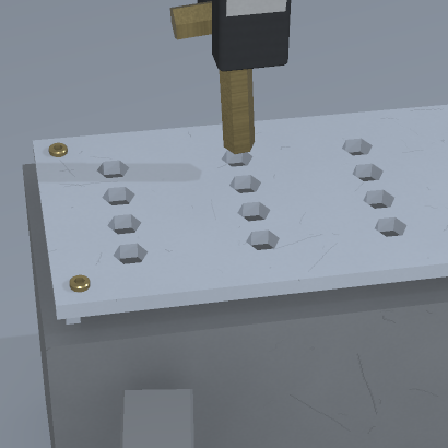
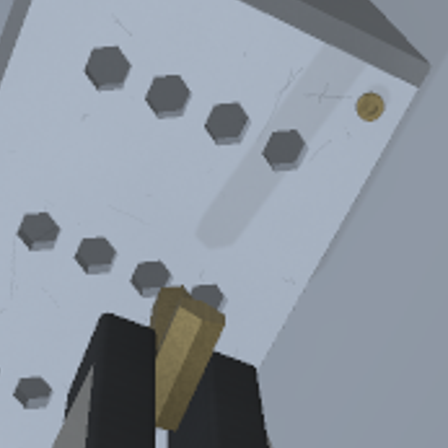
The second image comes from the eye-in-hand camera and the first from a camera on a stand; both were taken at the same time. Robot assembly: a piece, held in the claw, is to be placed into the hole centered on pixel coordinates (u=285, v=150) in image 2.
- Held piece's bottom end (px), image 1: (239, 145)
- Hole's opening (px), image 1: (113, 169)
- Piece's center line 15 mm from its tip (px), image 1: (236, 93)
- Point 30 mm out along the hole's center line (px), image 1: (107, 57)
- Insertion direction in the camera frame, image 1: [-0.05, 0.75, 0.66]
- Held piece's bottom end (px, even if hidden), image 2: (174, 304)
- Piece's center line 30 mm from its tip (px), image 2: (167, 375)
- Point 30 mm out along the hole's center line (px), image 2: (307, 217)
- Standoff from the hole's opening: 8 mm
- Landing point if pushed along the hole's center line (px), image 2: (173, 283)
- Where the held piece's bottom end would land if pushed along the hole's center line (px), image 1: (238, 174)
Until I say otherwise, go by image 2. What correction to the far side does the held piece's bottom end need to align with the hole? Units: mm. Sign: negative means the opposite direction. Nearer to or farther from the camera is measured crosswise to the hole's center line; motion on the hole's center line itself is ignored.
-19
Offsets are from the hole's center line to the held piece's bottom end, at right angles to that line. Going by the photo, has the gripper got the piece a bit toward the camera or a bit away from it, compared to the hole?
A bit away from the camera, 19 mm.
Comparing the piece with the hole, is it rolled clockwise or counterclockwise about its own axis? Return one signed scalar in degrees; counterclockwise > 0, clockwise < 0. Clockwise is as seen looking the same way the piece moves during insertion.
2
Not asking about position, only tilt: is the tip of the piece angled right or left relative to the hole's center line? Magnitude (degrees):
Right, 2°
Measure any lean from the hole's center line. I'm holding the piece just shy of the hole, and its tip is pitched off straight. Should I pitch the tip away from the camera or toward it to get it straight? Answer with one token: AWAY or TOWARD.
TOWARD
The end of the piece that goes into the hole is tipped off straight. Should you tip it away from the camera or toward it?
toward
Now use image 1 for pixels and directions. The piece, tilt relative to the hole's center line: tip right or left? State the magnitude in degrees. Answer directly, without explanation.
Right, 3°
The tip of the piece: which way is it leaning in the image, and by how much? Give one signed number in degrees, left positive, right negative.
-3°
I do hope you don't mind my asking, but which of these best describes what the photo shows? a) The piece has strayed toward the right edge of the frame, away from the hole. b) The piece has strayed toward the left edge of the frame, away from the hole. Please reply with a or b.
a
